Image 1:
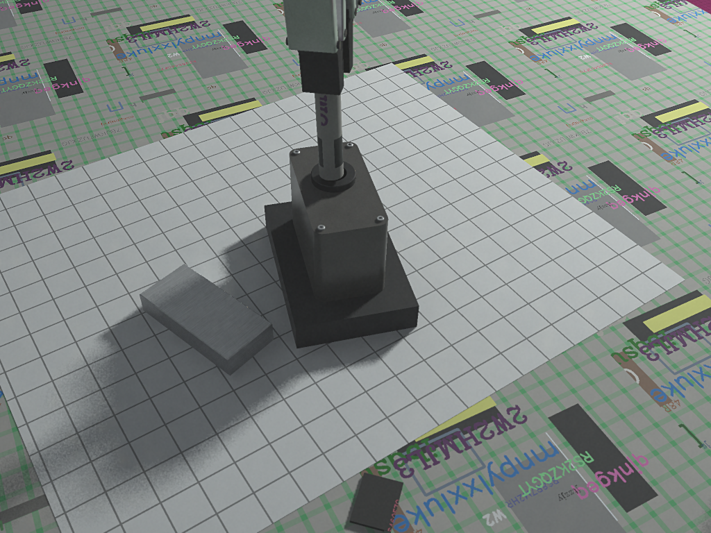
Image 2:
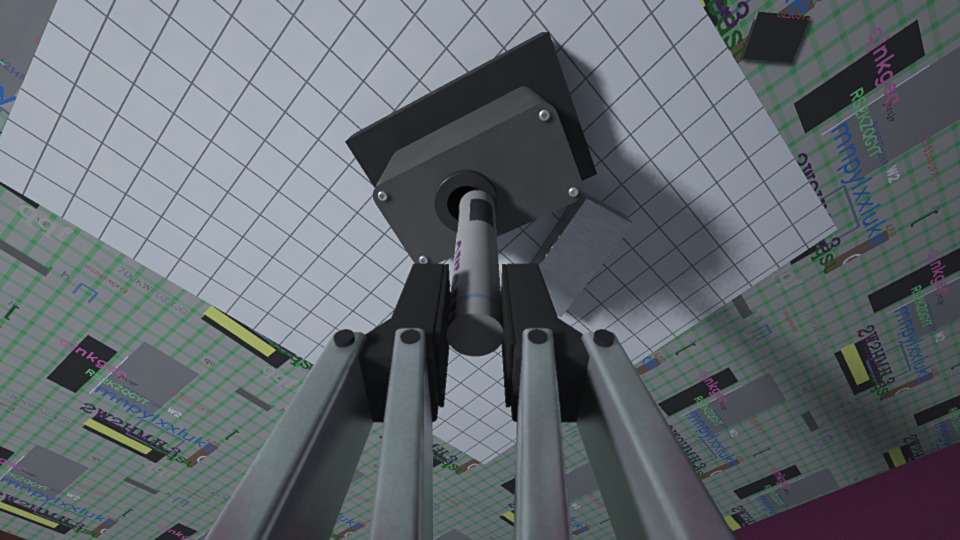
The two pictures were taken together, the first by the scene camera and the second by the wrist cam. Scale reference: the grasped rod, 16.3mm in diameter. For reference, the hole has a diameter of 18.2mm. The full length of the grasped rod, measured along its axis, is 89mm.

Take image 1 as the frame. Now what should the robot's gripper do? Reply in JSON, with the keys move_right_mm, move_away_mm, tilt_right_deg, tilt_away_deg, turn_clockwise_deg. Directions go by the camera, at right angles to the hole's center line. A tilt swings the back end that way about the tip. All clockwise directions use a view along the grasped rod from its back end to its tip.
{"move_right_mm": 1.3, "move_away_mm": 4.8, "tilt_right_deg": 2, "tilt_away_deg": -3, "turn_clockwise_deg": 0}
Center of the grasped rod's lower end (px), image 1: x=331, y=173
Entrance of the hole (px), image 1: x=333, y=172
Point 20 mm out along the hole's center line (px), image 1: x=333, y=148
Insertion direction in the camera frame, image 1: [-0.02, 0.71, 0.70]
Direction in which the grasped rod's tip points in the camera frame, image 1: [0.02, 0.75, 0.67]
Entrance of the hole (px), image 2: x=466, y=204
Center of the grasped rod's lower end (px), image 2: x=477, y=206
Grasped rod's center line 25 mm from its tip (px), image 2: x=476, y=231
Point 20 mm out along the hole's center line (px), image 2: x=466, y=221
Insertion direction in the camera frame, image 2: [-0.04, -0.50, 0.86]
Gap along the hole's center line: 3.0 mm
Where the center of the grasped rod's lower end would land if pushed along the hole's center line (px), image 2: x=476, y=204
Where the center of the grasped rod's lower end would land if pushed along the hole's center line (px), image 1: x=331, y=177
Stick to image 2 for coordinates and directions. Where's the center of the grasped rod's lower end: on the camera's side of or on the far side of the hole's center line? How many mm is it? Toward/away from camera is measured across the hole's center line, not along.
0.4 mm to the far side
